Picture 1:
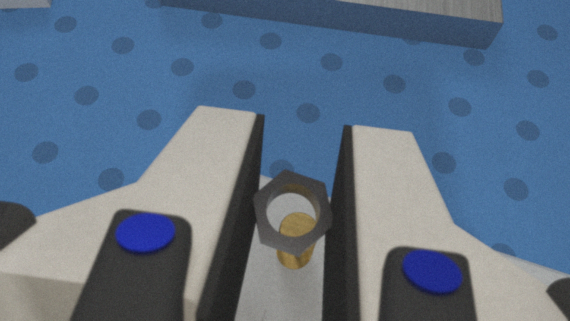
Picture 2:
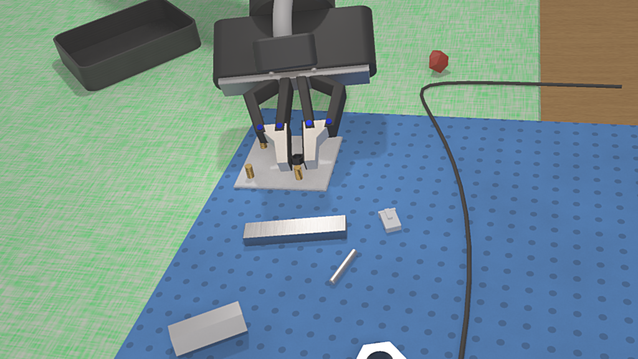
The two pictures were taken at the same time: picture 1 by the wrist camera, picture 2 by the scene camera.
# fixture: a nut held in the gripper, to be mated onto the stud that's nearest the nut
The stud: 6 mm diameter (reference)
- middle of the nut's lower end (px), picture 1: x=290, y=217
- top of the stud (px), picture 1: x=298, y=230
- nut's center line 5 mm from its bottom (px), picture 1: x=293, y=209
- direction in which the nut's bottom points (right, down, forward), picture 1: [-0.04, 0.31, 0.95]
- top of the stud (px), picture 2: x=297, y=167
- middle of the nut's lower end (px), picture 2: x=298, y=162
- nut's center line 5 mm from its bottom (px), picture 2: x=297, y=156
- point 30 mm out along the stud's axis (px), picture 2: x=291, y=135
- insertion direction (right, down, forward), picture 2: [0.13, 0.77, 0.63]
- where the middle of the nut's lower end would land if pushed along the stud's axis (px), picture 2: x=299, y=167
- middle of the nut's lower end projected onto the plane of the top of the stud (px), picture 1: x=288, y=228
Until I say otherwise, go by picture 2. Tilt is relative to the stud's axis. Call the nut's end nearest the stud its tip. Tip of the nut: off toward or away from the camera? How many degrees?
Toward, 10°
